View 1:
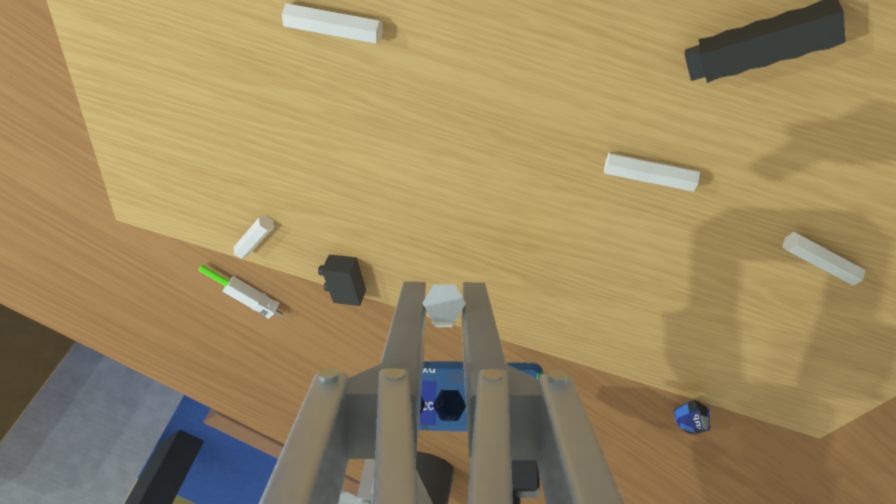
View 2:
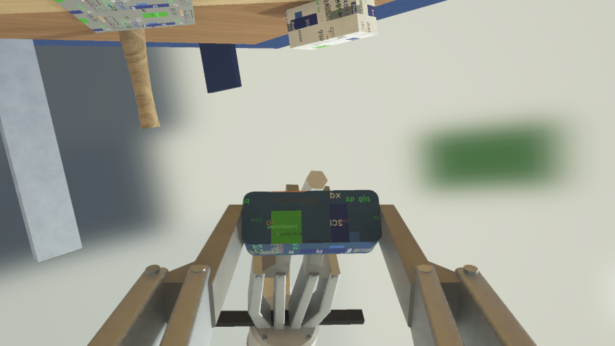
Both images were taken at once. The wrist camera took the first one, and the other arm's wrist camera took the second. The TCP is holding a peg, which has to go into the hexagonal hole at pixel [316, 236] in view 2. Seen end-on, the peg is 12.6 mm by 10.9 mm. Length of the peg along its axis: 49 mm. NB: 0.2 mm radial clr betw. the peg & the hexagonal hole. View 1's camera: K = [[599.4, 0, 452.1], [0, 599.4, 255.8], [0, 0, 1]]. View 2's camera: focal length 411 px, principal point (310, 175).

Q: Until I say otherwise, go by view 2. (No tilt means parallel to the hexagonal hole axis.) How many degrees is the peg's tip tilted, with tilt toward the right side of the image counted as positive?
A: 8.4°
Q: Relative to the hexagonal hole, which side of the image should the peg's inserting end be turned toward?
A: Left
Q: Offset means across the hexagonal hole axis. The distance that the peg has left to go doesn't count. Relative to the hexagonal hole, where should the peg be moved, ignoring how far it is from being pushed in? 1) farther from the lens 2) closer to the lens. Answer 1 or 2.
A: 2
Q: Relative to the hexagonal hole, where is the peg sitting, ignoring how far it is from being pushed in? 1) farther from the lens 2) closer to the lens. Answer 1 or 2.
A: 1
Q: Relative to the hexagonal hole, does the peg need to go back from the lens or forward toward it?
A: Forward toward the lens, 34 mm.
